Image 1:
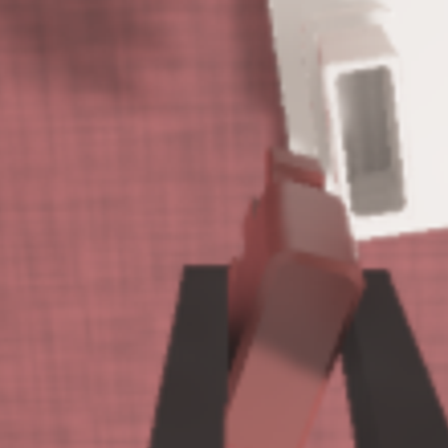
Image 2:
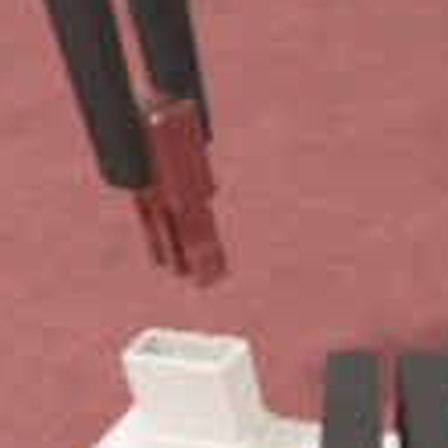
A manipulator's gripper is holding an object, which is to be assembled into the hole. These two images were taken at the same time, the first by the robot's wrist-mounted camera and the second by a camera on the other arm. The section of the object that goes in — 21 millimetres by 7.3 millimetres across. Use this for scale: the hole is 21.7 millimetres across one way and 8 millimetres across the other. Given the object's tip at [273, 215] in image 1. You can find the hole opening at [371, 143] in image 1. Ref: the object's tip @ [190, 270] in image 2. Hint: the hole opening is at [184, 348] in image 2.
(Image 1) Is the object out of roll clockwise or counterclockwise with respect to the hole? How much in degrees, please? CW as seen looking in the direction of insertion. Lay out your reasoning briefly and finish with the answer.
Across its tip, its midline runs from [247, 208] to [299, 222]
Matched to the hole, that would run from [246, 219] to [300, 211]
So it's rolled about 25° clockwise
Answer: 25 degrees clockwise
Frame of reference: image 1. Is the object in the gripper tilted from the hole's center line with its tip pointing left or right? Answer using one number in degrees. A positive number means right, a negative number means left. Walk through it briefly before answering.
Tip at [273, 215]
30 mm back along its center line: [283, 325]
If it were straight, that would be at [281, 316]
The difference has a component of 0.0 px right
At about 9.03 px/mm, that's 0.0 / 9.03 = 0.0 mm
Its tail end leans asin(0.0 / 30) = 0° that way
Answer: 0
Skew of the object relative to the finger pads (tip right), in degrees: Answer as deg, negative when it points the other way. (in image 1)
-1
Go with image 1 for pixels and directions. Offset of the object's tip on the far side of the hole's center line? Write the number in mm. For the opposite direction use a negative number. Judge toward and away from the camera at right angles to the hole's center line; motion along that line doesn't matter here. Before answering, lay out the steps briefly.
Image 1: tip at [273, 215], hole at [371, 143]
Image 2: tip at [190, 270], hole at [184, 348]
Let g be the gap along the axis, d the offset away from image 1's camera, and s the offset to the right in image 1
s ≈ -14.9 mm
In image 1 it looks 4.9 mm out along the axis: 0.33 g + 0.93 d + 0.13 s = 4.9
In image 2 it looks 15.2 mm out along the axis: 0.86 g + 0.29 d - 0.41 s = 15.2
Solving: g = 9.2 mm, d = 4.1 mm
Answer: +4.1
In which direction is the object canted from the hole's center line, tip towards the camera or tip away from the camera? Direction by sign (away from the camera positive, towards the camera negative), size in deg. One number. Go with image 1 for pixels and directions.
-2
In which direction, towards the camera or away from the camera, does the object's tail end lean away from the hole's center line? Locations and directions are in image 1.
away
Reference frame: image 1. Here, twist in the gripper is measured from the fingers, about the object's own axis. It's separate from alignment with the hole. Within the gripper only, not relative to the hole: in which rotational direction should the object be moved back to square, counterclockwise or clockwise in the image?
Counterclockwise
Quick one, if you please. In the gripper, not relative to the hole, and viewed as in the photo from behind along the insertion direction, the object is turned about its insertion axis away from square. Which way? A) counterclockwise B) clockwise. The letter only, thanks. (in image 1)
B
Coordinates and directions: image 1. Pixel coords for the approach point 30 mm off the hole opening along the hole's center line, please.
[399, 226]
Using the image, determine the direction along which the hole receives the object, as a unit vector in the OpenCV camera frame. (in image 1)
[0.03, -0.40, 0.92]
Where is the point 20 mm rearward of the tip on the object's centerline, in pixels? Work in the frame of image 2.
[165, 183]
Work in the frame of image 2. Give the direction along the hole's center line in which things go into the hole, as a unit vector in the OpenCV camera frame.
[0.18, 0.84, 0.51]
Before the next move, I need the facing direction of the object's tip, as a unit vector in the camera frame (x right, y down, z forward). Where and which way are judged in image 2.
[0.21, 0.84, 0.49]
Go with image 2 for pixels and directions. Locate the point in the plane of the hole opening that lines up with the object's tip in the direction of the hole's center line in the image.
[200, 308]
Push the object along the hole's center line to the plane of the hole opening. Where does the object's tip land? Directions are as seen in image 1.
[271, 191]
